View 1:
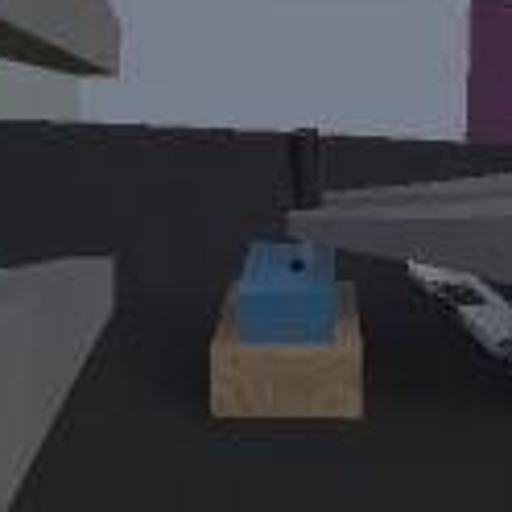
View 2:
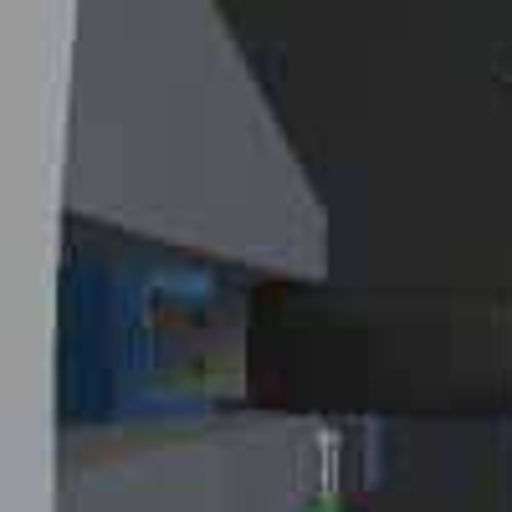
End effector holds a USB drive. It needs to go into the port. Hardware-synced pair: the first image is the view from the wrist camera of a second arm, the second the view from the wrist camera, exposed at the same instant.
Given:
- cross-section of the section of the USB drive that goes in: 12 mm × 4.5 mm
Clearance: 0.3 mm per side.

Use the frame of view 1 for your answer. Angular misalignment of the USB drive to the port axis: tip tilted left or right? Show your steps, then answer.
Tip at (313, 259)
30 mm back along its center line: (306, 172)
If it were straight, that would be at (313, 172)
The difference has a component of 7.5 px left
At about 3.0 px/mm, that's 7.5 / 3.0 = 2.5 mm
Its tail end leans asin(2.5 / 30) = 5° that way, so its tip points right
Final answer: right
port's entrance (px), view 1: (297, 266)
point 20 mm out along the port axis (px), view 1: (297, 209)
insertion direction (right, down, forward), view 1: [-0.01, 0.97, 0.24]
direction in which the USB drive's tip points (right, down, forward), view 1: [0.07, 0.97, 0.24]
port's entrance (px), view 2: (158, 339)
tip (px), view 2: (160, 344)
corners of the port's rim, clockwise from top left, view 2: (149, 290), (165, 287), (168, 387), (151, 393)
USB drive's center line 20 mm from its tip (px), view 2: (322, 347)
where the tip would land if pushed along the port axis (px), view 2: (140, 344)
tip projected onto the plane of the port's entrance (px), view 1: (312, 266)
